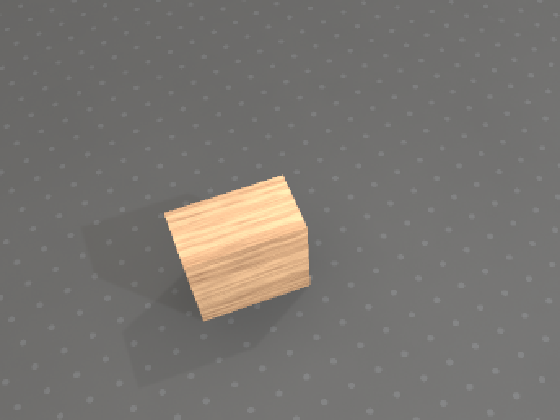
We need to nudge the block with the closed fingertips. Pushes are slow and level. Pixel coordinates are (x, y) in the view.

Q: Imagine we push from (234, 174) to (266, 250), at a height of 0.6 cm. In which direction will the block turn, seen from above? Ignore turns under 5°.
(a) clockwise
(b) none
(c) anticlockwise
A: a
